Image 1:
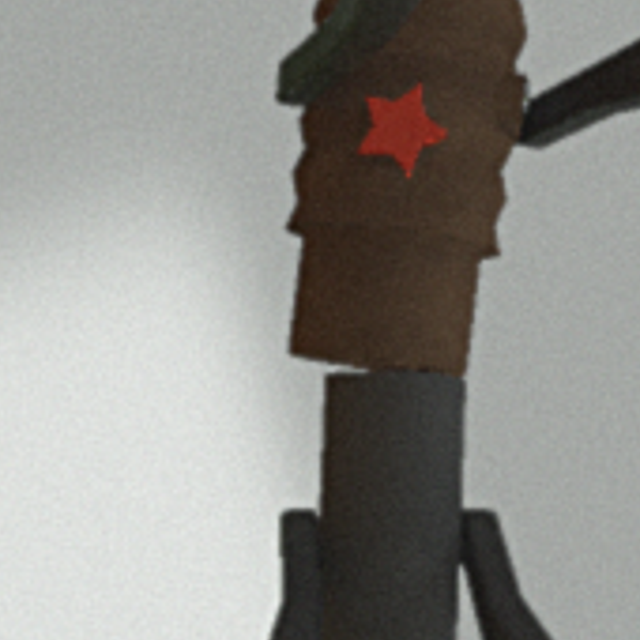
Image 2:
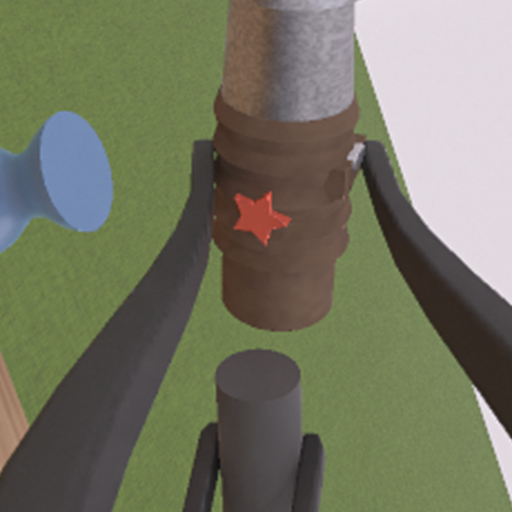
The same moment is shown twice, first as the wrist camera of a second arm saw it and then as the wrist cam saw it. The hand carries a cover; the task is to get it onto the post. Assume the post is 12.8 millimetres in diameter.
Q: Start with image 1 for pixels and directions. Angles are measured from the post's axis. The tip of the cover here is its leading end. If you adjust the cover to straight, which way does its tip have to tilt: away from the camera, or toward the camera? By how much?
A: Toward the camera, 3 degrees
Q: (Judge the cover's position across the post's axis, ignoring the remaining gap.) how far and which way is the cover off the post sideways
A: 2 mm left
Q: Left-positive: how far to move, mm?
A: -2 mm
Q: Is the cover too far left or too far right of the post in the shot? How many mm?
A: Left, 2 mm
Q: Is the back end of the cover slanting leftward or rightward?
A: It slants rightward.
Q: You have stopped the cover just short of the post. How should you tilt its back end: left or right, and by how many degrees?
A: Left, 5°
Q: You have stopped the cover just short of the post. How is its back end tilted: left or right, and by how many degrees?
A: Right, 5°
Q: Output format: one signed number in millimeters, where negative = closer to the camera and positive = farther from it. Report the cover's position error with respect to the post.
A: 16
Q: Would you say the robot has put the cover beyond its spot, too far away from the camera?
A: Yes
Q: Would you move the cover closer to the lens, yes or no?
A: Yes
